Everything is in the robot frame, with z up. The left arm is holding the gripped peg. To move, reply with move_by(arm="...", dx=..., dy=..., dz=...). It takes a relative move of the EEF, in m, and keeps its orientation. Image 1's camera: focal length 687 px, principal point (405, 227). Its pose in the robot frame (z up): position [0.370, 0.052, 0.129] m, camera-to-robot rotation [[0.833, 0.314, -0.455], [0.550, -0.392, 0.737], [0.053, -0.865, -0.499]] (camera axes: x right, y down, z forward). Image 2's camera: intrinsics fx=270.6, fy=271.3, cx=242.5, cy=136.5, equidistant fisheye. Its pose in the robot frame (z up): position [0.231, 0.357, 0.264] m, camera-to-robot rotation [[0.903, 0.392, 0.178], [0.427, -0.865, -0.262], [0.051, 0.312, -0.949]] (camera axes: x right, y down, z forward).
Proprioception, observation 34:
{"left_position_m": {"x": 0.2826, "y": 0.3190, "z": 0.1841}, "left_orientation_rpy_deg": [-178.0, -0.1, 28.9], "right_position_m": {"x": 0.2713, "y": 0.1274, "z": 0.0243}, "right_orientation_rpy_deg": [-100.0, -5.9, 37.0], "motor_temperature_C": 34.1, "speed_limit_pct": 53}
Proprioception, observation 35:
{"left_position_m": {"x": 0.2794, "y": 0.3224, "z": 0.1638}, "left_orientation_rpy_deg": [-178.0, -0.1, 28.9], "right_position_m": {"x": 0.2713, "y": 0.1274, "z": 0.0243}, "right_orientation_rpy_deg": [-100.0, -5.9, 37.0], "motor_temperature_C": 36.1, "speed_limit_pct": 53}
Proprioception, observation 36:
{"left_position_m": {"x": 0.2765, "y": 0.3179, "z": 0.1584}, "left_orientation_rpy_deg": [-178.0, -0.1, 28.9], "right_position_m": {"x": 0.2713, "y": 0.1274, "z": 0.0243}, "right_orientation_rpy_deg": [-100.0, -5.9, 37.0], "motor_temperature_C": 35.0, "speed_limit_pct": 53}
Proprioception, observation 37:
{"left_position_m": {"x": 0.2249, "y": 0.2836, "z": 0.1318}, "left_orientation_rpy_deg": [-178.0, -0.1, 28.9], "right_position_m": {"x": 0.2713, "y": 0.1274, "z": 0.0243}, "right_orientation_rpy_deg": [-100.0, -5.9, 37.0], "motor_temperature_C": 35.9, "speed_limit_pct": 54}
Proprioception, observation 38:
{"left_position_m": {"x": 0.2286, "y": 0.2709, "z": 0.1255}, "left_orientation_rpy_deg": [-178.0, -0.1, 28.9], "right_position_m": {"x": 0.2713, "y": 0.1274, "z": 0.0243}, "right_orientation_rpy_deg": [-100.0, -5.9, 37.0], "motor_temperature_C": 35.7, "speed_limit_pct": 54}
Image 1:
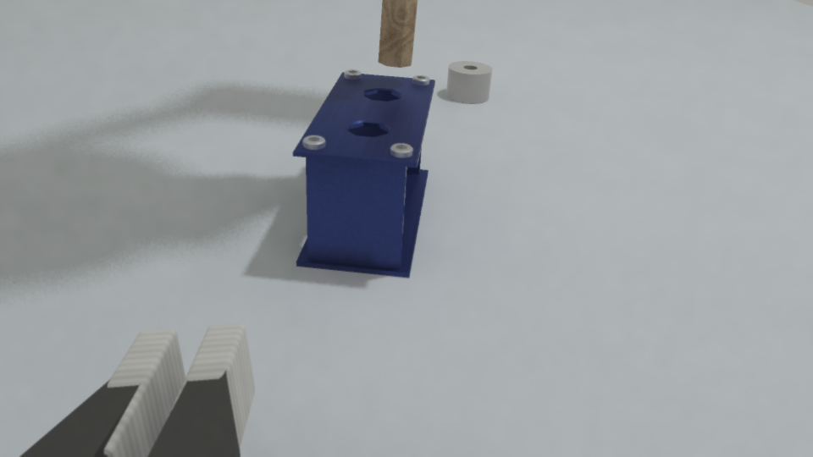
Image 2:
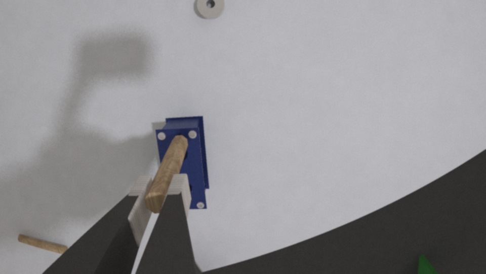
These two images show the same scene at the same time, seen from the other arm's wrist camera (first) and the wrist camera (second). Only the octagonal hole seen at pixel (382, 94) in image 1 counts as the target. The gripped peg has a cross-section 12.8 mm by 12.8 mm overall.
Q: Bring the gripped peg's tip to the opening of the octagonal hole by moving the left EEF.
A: move_by(arm="left", dx=0.0038, dy=-0.0136, dz=-0.0087)

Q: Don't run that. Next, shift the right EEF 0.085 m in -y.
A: move_by(arm="right", dx=0.0000, dy=-0.0850, dz=0.0000)
